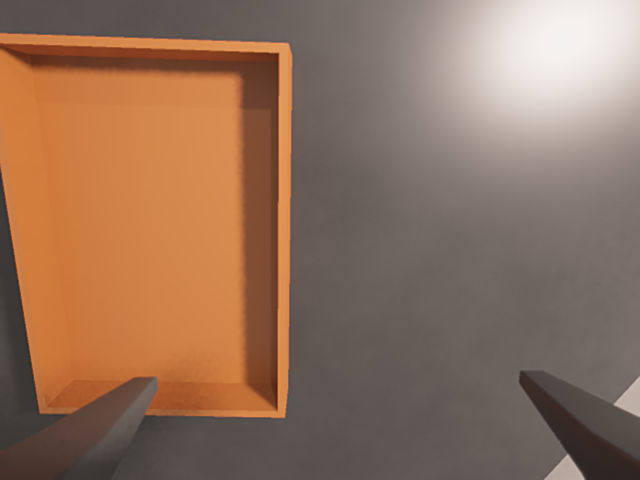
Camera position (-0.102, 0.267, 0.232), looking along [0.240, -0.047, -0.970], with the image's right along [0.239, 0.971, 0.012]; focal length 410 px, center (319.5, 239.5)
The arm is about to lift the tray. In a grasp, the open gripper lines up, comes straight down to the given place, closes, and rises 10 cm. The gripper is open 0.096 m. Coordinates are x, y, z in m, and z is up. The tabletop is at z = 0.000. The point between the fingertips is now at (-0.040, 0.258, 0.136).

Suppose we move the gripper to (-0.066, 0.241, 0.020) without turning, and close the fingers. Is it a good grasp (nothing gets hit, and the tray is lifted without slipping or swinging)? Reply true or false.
true

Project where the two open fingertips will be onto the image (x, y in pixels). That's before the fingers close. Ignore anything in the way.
(192, 219) and (375, 216)

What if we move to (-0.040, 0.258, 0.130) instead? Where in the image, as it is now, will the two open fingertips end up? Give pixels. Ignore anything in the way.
(165, 370) and (509, 364)

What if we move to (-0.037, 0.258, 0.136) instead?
(161, 391) and (520, 386)
